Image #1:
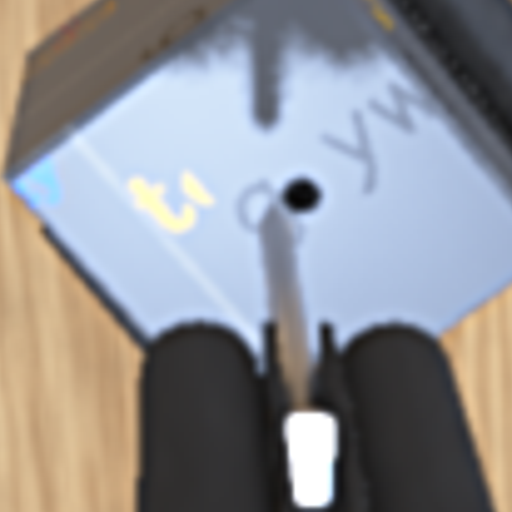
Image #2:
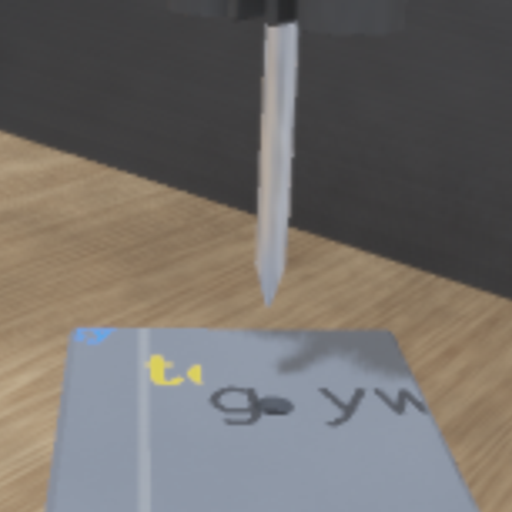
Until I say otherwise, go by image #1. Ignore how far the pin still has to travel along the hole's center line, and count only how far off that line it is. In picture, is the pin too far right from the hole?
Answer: No
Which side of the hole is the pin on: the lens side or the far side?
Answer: the lens side
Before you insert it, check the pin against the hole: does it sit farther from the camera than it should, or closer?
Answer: Closer
